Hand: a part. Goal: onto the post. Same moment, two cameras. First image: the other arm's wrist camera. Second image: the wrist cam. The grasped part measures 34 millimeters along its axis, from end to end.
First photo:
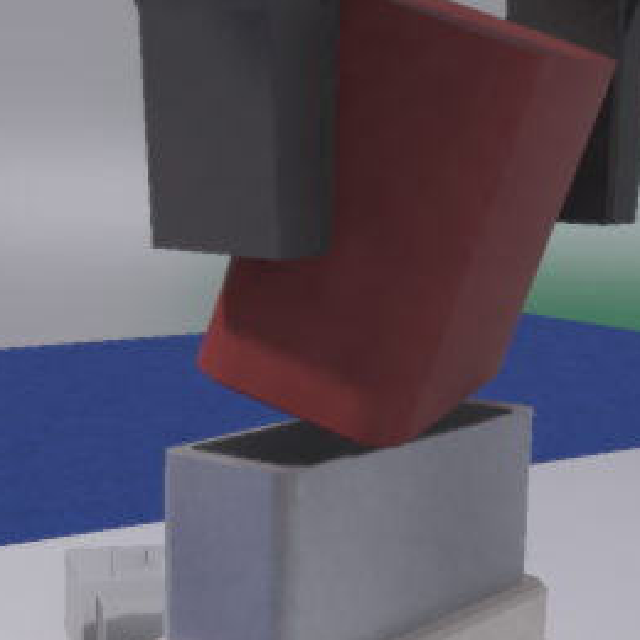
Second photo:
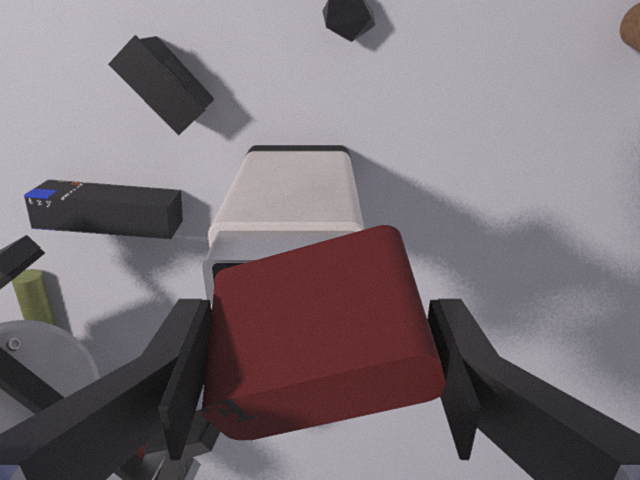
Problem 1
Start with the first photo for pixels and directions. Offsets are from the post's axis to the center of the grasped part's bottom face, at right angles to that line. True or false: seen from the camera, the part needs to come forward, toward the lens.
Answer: True

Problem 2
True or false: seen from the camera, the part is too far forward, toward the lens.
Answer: False

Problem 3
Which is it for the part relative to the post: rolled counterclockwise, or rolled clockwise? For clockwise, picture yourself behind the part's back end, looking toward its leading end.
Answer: counterclockwise

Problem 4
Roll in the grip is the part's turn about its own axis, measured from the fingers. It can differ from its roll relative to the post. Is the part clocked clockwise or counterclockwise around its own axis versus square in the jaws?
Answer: counterclockwise

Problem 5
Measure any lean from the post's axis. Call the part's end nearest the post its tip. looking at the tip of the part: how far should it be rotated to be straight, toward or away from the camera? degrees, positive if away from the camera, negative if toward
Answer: -6°

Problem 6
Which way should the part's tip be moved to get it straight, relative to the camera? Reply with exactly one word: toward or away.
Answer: toward

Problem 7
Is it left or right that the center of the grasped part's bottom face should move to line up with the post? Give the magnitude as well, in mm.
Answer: 0.3 mm right

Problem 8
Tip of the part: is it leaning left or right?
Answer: Left.

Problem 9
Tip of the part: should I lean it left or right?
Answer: Right.

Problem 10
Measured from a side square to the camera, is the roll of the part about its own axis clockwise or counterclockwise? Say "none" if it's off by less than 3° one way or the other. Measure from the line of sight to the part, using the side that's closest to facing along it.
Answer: clockwise
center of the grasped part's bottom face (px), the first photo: (361, 370)
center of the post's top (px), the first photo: (363, 427)
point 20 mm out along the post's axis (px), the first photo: (370, 202)
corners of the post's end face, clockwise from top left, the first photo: (155, 451), (420, 390), (540, 407), (289, 475)
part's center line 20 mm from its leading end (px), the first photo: (433, 169)
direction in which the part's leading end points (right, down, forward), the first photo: [-0.32, 0.91, 0.27]
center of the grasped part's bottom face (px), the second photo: (312, 272)
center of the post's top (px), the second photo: (283, 282)
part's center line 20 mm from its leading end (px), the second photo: (319, 341)
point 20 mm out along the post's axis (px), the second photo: (276, 331)
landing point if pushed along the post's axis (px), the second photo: (312, 264)
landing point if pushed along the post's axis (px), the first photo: (360, 408)

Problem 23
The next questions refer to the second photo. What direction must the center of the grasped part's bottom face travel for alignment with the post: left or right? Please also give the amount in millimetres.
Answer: 7.1 mm left
